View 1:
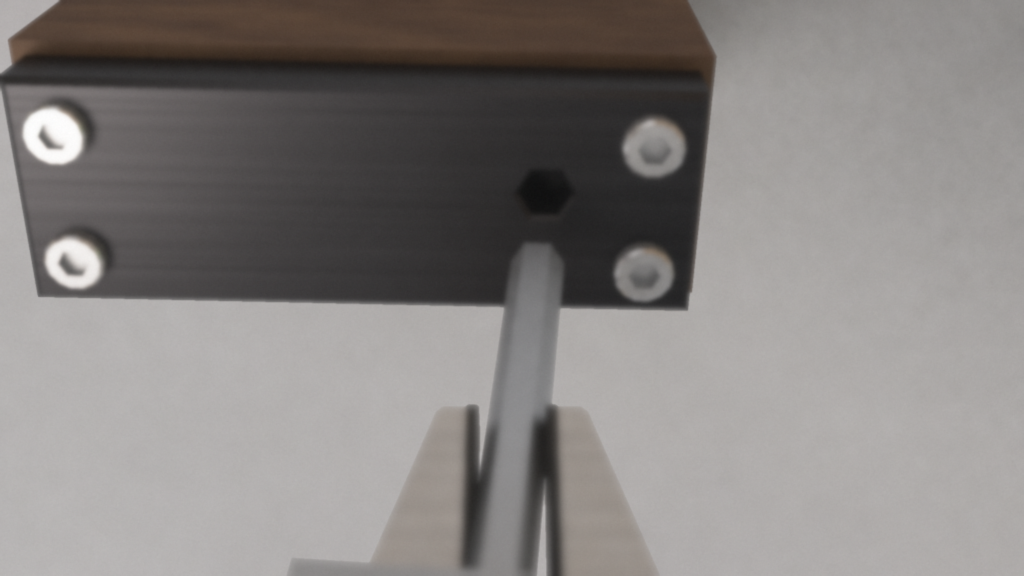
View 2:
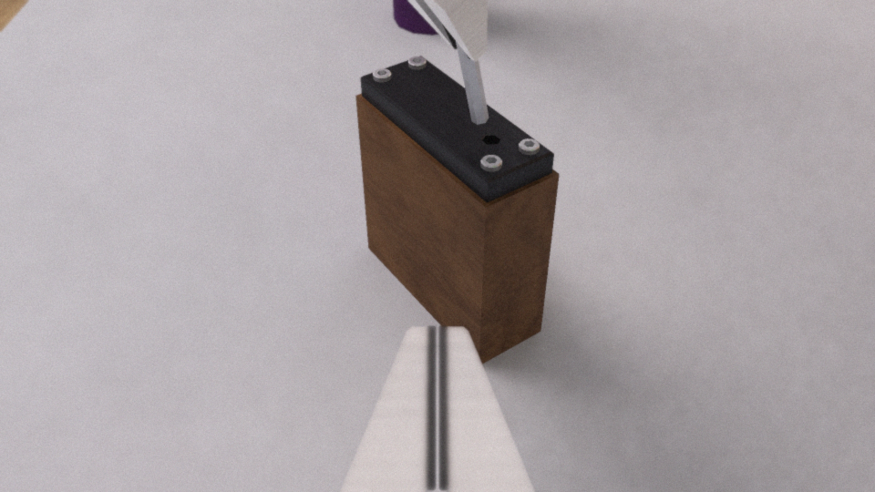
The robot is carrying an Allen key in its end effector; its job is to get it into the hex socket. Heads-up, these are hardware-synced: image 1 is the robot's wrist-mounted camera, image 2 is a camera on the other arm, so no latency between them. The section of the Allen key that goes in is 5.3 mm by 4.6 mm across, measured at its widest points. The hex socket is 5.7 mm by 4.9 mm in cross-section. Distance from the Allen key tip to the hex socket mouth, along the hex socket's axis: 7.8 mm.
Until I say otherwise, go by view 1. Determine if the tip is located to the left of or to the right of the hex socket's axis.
Left
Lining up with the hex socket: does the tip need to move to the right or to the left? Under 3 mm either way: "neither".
neither
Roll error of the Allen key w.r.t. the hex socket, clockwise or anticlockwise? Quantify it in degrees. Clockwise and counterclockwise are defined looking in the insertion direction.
Anticlockwise, 1 degree
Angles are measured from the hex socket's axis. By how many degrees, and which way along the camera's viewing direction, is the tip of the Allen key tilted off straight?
9° toward the camera
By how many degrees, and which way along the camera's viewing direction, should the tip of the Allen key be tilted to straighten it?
9° away from the camera
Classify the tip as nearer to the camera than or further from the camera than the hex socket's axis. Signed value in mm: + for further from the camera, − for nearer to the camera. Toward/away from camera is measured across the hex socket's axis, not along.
3.7
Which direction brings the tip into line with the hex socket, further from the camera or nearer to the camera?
Nearer
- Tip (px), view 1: [537, 260]
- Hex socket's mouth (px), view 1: [545, 195]
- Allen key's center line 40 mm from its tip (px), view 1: [501, 570]
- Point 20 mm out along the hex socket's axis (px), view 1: [550, 281]
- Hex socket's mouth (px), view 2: [491, 138]
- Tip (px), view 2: [480, 120]
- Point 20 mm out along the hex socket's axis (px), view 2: [493, 82]
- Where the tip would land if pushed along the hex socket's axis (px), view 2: [479, 141]
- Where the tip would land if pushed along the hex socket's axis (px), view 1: [536, 228]
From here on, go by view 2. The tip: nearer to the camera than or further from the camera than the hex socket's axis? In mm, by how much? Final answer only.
Nearer, 1.7 mm
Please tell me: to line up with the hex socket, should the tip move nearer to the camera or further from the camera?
Further
